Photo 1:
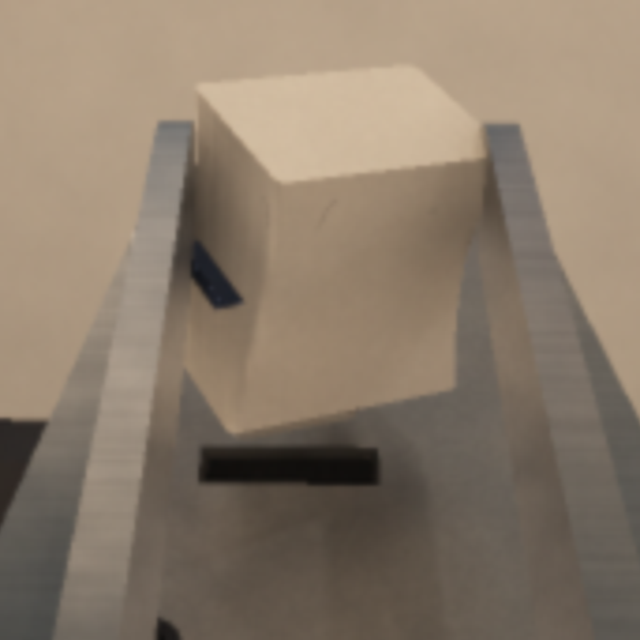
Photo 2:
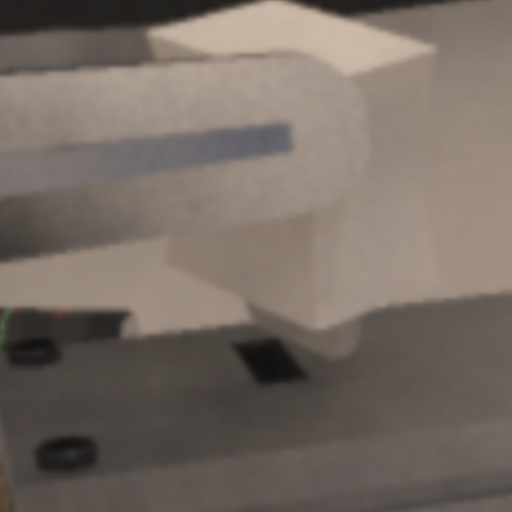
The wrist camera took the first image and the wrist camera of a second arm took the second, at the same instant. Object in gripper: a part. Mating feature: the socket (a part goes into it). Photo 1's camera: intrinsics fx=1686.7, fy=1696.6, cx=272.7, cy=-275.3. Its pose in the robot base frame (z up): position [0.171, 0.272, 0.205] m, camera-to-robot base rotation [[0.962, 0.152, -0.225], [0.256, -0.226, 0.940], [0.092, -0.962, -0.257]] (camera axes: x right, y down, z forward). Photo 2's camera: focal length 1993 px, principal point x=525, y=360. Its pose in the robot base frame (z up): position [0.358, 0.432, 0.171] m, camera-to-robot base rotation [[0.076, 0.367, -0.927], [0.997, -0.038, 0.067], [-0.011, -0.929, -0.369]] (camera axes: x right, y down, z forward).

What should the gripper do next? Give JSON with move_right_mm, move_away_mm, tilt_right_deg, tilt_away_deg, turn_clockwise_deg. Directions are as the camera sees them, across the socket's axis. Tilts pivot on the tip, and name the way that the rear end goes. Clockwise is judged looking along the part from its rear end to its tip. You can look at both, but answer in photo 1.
{"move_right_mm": -0.1, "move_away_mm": -4.0, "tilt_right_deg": -10, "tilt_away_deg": 0, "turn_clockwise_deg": 29}
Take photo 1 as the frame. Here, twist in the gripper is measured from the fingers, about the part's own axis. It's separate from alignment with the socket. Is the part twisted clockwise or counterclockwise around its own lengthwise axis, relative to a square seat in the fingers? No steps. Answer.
Counterclockwise
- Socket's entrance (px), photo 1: x=289, y=465
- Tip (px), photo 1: x=290, y=420
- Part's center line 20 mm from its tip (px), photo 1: x=324, y=253
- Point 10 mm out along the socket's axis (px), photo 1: x=289, y=380
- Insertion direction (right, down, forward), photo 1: [0.00, 0.97, 0.26]
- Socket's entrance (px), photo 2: x=269, y=360
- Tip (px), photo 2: x=302, y=337
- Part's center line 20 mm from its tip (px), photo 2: x=295, y=173
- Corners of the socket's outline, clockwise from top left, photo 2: x=237, y=344, x=273, y=340, x=302, y=378, x=264, y=383
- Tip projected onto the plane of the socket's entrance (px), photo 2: x=303, y=356
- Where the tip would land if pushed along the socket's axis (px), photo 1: x=290, y=438
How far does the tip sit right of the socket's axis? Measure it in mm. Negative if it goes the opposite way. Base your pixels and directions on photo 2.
4.0
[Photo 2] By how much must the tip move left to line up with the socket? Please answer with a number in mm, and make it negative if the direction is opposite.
4.0
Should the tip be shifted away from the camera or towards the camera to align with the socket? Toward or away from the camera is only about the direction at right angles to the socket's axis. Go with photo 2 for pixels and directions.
Towards
